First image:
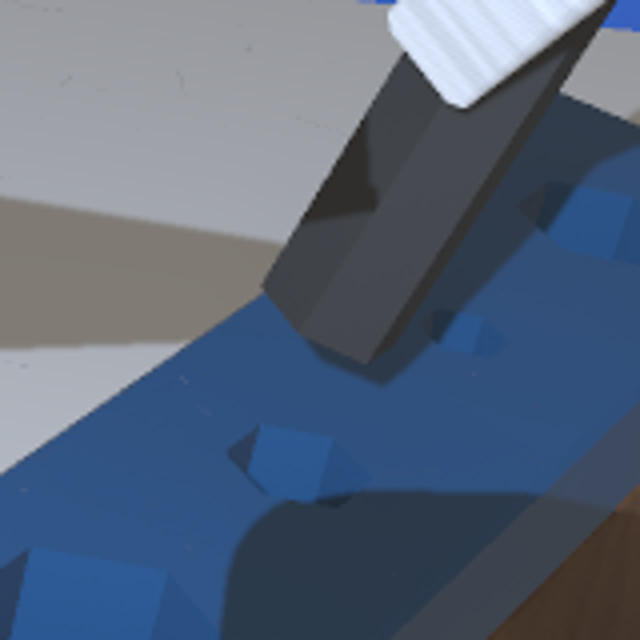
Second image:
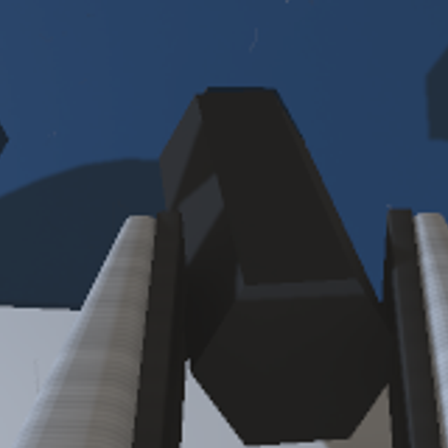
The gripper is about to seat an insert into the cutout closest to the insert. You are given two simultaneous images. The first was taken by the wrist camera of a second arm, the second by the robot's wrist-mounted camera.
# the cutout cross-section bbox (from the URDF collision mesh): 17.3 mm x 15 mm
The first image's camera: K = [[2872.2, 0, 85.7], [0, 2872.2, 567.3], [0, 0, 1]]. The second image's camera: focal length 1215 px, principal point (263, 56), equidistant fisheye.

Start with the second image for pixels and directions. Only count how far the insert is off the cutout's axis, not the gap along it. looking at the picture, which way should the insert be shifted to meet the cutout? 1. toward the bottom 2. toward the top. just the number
1
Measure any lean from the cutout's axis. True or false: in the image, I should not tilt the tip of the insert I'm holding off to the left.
True
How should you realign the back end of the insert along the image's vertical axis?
Tilt it up
